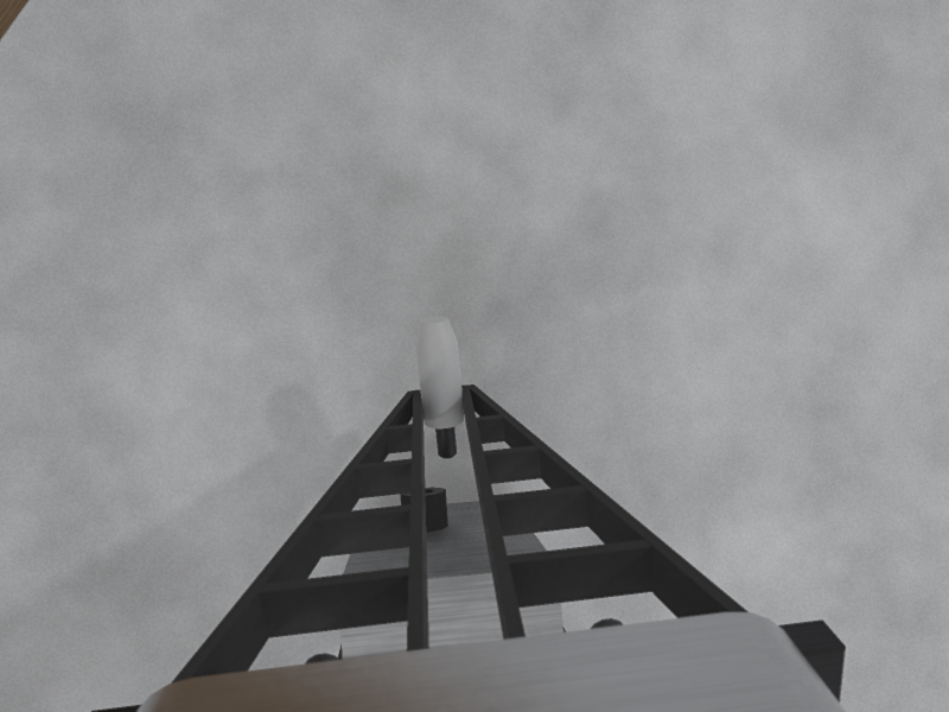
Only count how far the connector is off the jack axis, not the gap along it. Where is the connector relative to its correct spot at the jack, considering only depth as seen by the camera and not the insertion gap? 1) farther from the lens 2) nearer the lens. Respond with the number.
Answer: 1

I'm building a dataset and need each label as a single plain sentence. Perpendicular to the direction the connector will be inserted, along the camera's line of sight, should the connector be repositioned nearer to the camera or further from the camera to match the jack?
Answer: It should be repositioned nearer to the camera.

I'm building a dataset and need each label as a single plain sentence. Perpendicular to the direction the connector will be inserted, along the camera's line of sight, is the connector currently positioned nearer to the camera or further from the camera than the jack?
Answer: It is positioned further from the camera.

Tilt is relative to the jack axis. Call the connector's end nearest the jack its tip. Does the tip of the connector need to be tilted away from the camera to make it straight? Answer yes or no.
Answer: no

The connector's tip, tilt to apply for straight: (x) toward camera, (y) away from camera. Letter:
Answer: x

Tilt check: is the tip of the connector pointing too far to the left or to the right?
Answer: right

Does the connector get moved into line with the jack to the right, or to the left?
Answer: left

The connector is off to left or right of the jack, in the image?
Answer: Right
